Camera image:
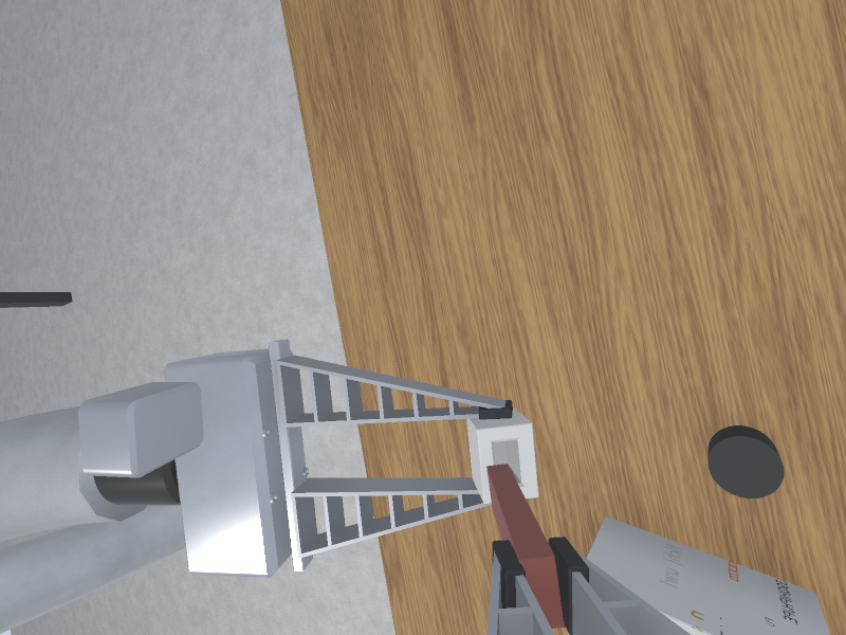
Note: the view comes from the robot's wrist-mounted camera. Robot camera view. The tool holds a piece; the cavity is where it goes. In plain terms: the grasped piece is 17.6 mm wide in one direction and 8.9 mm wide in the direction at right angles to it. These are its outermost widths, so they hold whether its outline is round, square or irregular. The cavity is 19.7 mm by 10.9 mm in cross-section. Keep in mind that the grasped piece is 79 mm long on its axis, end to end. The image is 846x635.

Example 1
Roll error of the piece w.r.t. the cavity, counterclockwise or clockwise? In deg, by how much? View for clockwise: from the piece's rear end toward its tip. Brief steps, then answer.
Across its tip, its midline runs from (489, 487) to (510, 484)
Matched to the cavity, that would run from (489, 486) to (510, 484)
So it's rolled about 2° counterclockwise
Answer: counterclockwise, 2 degrees

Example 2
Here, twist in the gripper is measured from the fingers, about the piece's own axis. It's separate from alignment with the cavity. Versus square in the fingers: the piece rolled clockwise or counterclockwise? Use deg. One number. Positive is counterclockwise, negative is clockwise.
+6

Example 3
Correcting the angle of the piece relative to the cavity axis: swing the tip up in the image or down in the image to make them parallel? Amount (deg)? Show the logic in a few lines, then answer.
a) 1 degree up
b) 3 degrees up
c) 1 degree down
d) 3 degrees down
Tip at (499, 485)
50 mm back along its center line: (521, 540)
If it were straight, that would be at (537, 548)
The difference has a component of 7.8 px up in the image
At about 3.17 px/mm, that's 7.8 / 3.17 = 2.5 mm
Its rear end leans asin(2.5 / 50) = 3° that way, so its tip points down in the image
Answer: b

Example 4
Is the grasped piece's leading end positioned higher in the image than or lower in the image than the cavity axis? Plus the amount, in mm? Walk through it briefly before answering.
Tip at (499, 485), cavity at (508, 463)
Gap along the axis ≈ 12.6 mm
Pushed straight in, it lands at (493, 474)
Its miss has a component of 10.8 px down in the image
Scale that way ≈ 2.22 px/mm
Offset = 10.8 / 2.22 = 4.9 mm
Answer: lower, 4.9 mm

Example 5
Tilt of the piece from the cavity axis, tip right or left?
right

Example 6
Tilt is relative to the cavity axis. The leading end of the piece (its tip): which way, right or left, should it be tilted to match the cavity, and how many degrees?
Left, 6°

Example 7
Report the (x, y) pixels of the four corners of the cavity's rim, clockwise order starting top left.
(494, 443), (518, 440), (522, 484), (498, 486)

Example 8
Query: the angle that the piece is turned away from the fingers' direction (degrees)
7 degrees

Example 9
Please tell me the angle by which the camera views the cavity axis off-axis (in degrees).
23 degrees

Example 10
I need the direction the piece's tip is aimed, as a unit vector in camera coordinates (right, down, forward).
[0.05, 0.01, 1.00]
